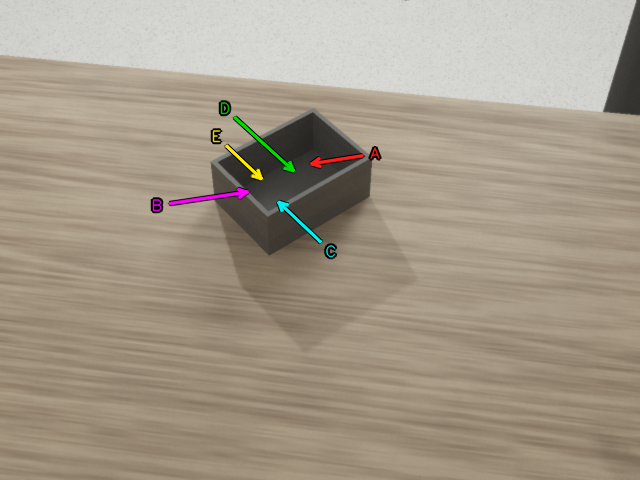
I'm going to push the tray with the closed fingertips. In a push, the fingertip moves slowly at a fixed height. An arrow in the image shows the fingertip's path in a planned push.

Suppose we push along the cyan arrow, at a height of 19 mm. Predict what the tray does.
It slides, and turns clockwise by about 30° (seen from above).
